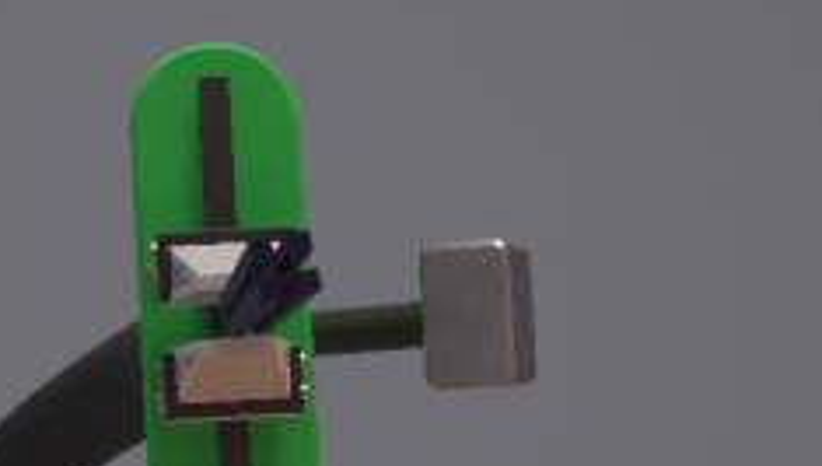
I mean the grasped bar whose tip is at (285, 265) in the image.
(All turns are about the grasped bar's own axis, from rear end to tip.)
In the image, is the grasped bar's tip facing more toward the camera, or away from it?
toward
